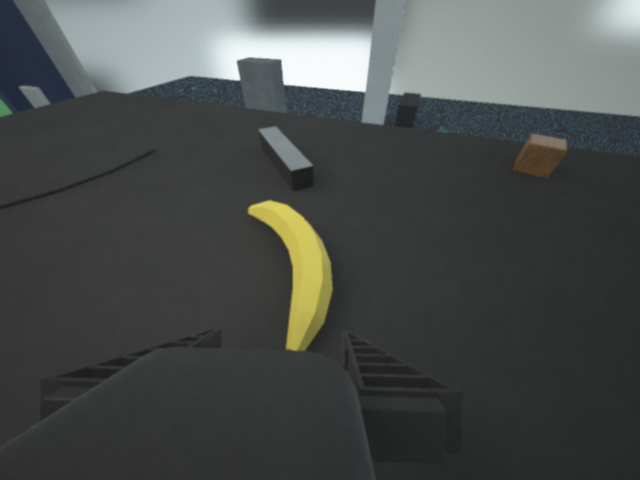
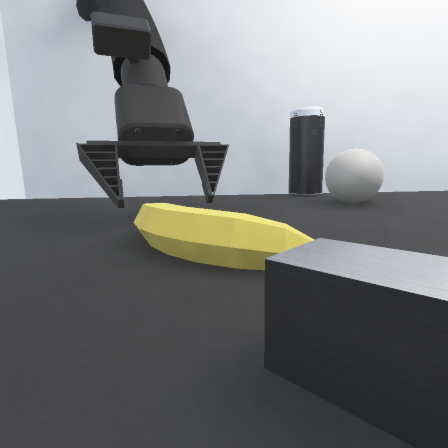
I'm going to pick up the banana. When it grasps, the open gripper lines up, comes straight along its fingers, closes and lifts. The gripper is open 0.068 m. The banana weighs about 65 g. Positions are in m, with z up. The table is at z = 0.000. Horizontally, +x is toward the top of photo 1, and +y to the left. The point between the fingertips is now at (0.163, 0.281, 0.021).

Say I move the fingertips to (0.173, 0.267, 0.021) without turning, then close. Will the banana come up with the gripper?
No.
